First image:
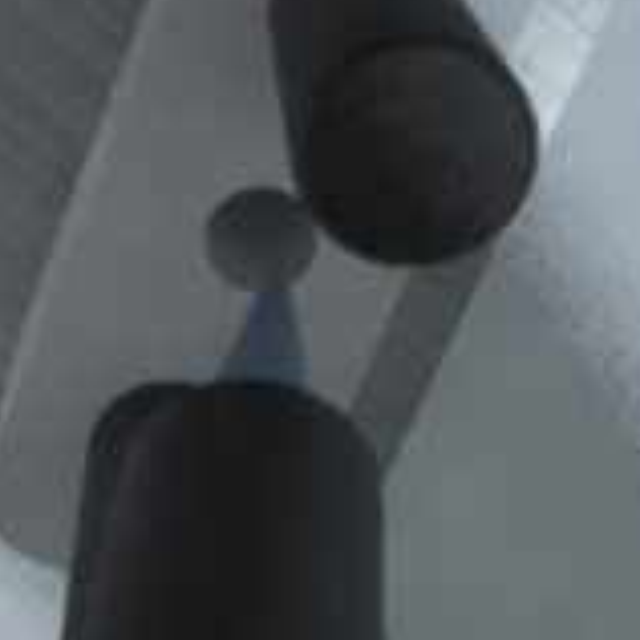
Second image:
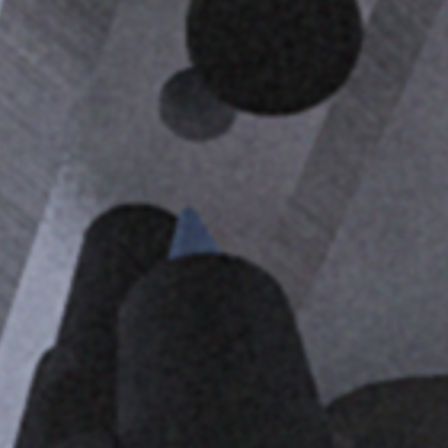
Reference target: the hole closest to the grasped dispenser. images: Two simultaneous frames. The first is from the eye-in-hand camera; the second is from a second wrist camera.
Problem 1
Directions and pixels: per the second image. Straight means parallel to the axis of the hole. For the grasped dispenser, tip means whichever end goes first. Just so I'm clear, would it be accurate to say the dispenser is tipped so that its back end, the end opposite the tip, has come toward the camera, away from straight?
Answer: Yes
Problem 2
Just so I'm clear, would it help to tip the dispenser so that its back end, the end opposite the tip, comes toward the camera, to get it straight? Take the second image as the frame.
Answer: No
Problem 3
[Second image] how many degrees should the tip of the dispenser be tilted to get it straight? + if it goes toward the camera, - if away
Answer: +5°
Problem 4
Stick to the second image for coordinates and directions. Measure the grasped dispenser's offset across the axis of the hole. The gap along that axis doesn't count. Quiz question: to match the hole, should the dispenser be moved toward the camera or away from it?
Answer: Toward it
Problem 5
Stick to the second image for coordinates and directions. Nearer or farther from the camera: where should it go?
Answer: nearer
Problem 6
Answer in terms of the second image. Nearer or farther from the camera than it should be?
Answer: farther
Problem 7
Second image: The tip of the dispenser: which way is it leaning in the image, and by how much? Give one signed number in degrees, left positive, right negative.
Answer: 5°
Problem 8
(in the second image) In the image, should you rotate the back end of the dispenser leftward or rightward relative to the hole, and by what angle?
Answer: Leftward, 5°
